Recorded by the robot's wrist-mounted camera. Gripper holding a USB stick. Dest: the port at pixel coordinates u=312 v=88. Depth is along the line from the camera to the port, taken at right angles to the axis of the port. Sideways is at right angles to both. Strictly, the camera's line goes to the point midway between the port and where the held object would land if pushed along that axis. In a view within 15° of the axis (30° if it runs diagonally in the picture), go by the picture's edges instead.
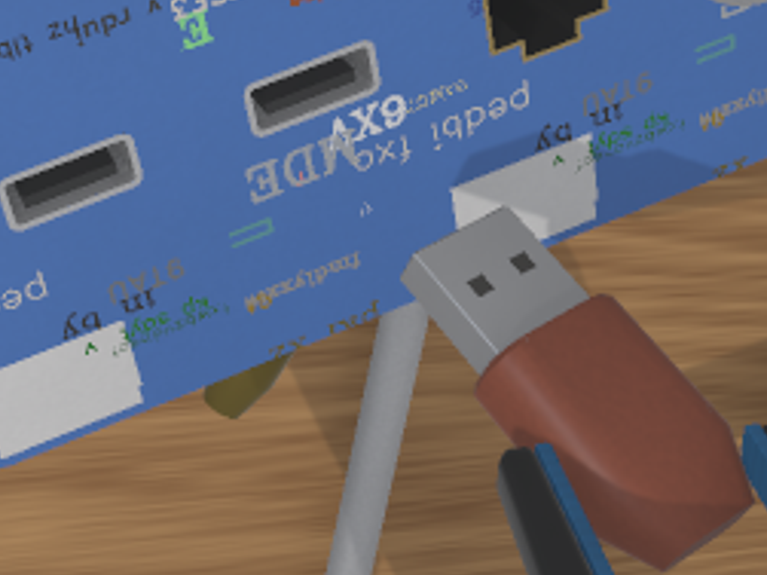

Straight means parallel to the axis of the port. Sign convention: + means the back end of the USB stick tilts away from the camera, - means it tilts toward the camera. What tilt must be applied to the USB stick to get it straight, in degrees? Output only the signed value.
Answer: -30

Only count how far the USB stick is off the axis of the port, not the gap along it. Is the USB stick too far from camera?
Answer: Yes

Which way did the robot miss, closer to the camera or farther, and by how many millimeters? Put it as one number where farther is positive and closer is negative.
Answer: +12.2 mm
